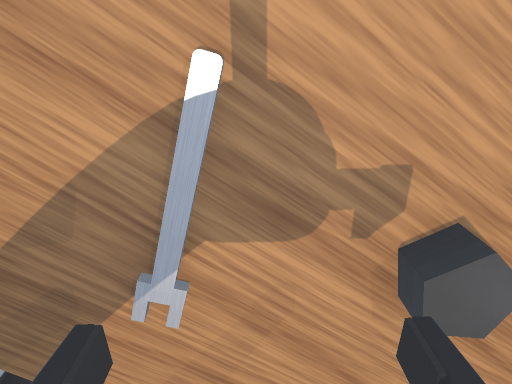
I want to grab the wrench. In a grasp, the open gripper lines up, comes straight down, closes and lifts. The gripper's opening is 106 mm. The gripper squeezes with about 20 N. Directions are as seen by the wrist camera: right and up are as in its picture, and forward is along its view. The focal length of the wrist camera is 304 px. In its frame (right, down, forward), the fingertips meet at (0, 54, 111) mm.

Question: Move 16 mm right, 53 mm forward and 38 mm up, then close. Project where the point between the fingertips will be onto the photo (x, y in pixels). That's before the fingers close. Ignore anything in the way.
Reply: (284, 221)

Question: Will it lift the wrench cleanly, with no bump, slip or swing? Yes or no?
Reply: No

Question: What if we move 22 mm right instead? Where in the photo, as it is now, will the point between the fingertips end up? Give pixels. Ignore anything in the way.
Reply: (314, 340)

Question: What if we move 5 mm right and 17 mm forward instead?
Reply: (266, 321)

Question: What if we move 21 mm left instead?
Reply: (197, 340)

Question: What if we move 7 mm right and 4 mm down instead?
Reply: (274, 350)
